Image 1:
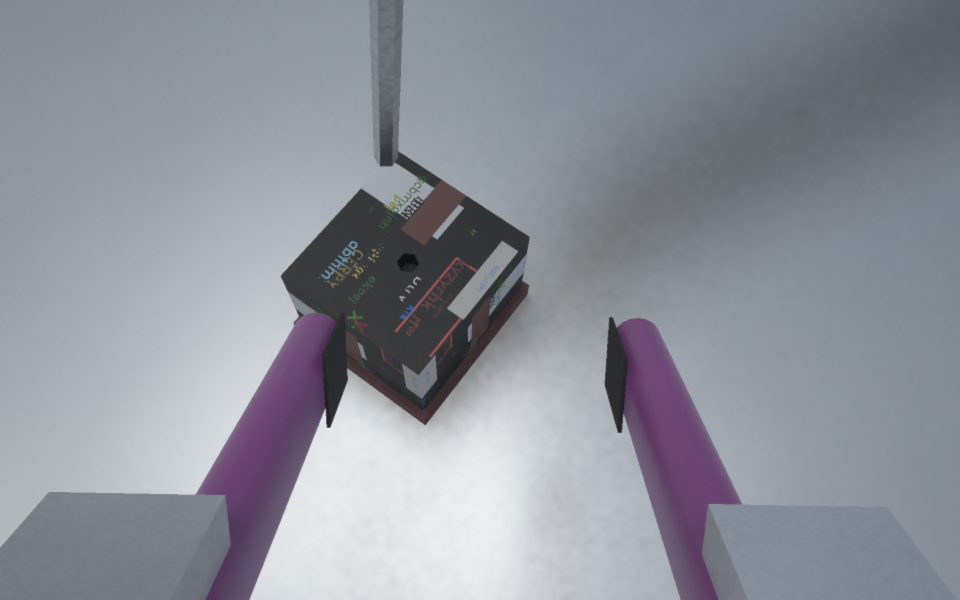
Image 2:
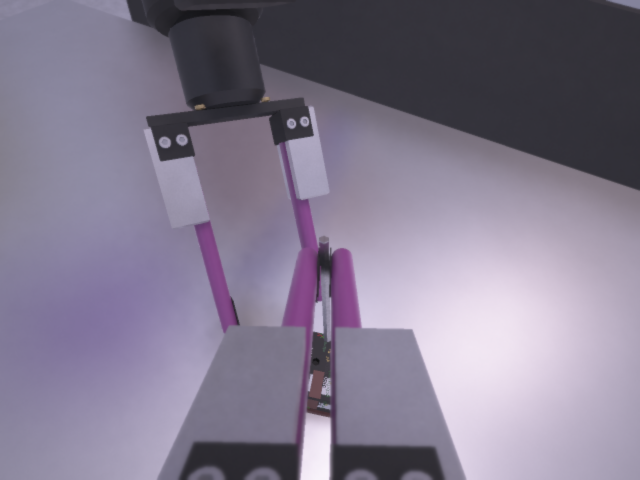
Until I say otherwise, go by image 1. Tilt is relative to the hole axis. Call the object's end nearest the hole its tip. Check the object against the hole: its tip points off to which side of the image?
Left
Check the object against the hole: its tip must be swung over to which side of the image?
Right
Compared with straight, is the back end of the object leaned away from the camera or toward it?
Toward the camera
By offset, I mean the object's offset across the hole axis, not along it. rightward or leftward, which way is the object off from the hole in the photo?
leftward
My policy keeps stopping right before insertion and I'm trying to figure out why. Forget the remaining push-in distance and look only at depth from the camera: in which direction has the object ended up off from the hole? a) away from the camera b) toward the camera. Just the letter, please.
a
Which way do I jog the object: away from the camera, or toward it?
toward
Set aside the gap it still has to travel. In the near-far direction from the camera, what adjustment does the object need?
Move it nearer the camera.
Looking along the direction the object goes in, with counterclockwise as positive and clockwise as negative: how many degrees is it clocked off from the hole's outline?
9°
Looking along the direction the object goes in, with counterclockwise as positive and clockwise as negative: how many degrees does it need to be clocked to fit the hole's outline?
-9°
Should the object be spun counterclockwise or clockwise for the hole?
Clockwise
